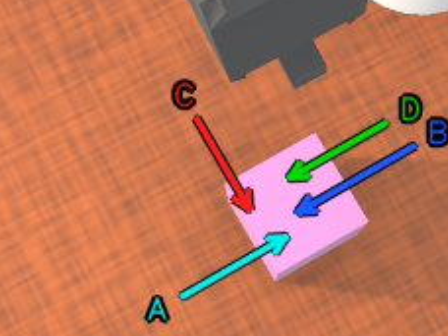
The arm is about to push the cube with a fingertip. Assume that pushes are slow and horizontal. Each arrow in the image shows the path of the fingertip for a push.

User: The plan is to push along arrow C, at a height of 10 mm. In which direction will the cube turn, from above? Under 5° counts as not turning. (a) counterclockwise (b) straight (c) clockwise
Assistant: a
